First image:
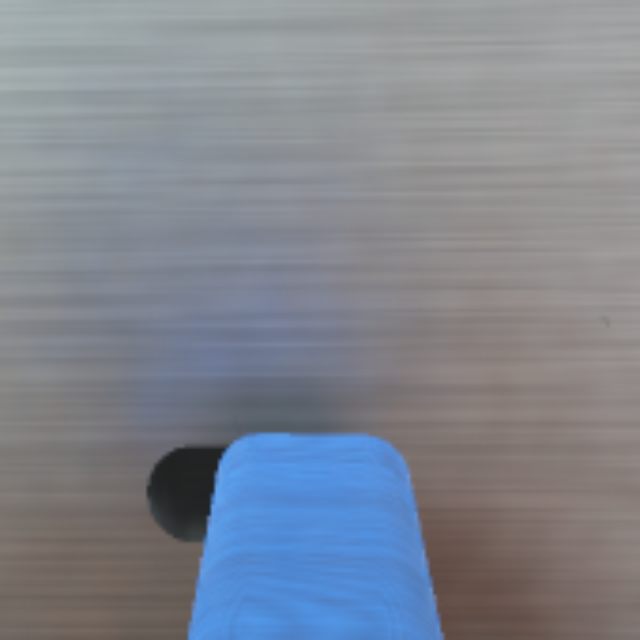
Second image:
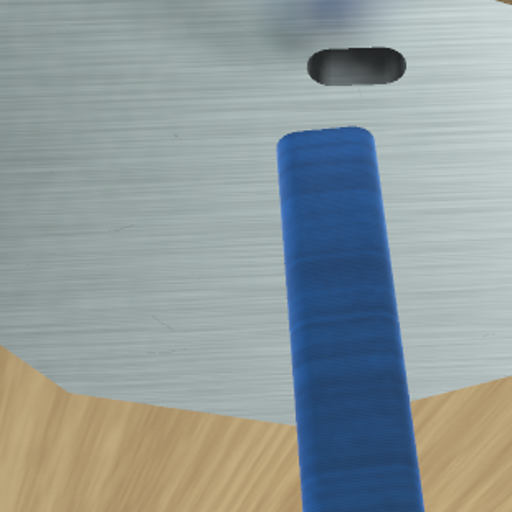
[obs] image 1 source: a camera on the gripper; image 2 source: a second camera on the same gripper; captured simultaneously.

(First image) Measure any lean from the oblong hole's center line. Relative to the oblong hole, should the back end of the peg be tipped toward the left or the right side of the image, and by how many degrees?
Toward the right side, 4.6 degrees

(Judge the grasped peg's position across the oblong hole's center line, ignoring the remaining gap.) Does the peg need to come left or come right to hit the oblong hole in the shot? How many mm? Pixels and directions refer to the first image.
Left, 2.7 mm

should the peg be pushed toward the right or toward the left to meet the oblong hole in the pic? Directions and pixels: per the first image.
toward the left

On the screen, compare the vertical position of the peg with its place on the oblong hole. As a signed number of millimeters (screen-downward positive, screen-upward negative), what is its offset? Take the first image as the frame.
-1.8 mm
